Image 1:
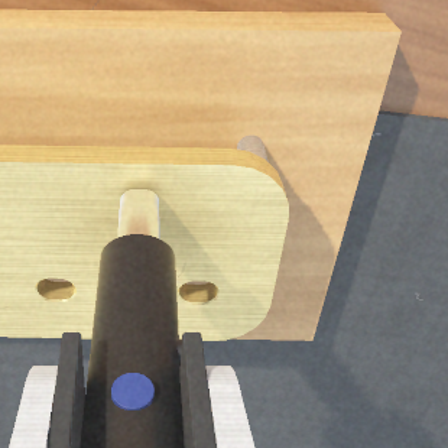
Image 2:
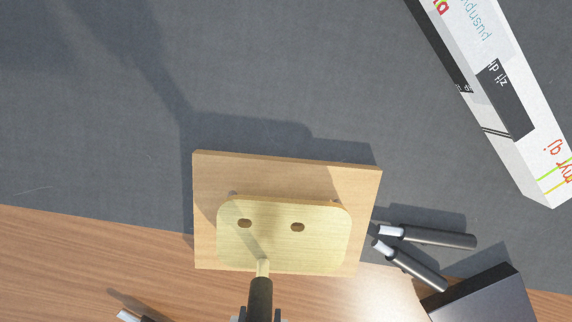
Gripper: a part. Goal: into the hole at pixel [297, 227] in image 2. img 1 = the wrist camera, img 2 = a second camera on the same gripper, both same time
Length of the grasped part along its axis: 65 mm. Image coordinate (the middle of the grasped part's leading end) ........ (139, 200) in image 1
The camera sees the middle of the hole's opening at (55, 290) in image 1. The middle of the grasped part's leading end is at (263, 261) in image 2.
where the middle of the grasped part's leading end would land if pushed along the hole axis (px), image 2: (263, 260)
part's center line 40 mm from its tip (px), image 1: (133, 394)
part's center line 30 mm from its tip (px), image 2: (259, 310)
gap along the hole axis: 1.2 mm
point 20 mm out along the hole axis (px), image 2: (300, 252)
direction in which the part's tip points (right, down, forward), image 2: [-0.03, -0.35, 0.94]
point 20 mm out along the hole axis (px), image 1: (40, 371)
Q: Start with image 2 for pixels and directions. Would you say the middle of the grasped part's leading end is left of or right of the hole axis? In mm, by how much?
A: left, 19.1 mm
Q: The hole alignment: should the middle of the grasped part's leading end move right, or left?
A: right
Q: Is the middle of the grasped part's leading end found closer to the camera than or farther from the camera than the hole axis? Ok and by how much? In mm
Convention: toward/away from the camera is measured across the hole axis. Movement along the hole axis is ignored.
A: farther, 21.2 mm
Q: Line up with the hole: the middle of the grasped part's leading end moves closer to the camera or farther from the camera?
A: closer
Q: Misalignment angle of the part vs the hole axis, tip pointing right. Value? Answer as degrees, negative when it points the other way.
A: 0
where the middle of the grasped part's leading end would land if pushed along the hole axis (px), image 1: (139, 196)
